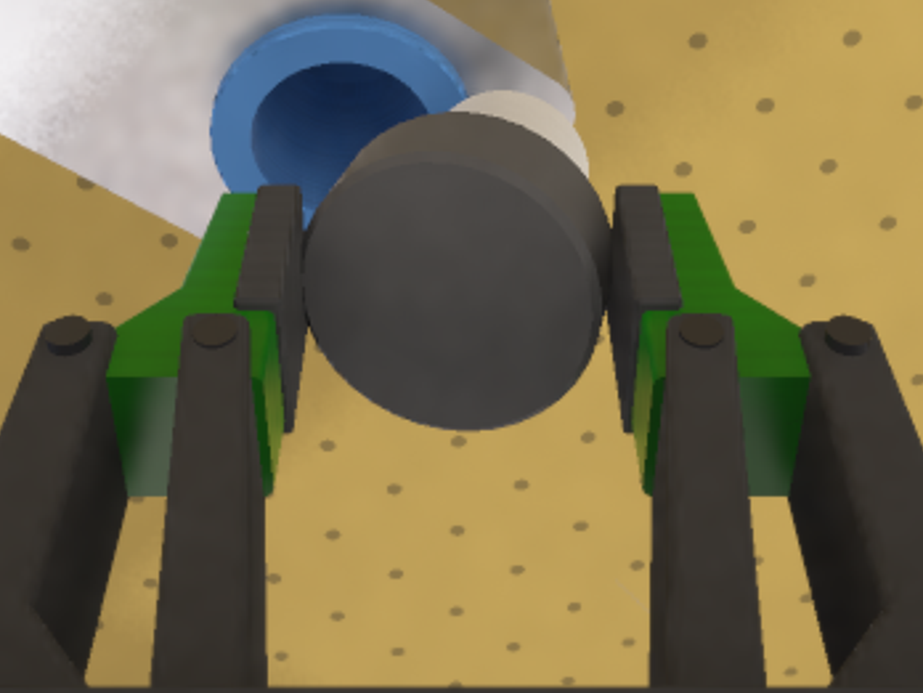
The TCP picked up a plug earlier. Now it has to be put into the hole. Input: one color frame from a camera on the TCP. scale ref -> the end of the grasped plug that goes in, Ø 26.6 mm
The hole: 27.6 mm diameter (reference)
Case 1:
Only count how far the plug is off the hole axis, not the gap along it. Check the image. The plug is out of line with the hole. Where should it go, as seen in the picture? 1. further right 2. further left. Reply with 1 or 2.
2

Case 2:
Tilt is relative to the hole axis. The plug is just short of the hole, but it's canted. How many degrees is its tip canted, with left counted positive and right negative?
-15°

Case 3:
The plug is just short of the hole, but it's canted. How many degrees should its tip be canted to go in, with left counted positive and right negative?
+15°

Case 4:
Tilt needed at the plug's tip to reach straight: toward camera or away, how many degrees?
Toward, 12°
